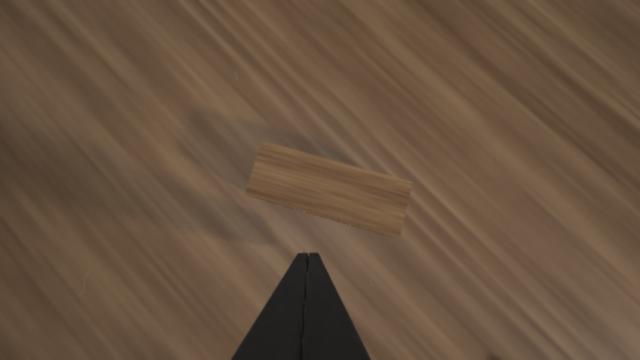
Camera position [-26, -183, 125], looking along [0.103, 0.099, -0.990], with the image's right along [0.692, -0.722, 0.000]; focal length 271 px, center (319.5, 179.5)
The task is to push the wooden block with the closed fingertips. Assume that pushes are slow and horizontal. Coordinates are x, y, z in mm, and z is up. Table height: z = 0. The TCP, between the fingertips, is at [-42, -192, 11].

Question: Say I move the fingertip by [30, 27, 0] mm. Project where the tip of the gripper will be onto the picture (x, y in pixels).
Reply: [312, 164]

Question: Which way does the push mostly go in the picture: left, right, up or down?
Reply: up

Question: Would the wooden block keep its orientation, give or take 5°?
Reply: No.
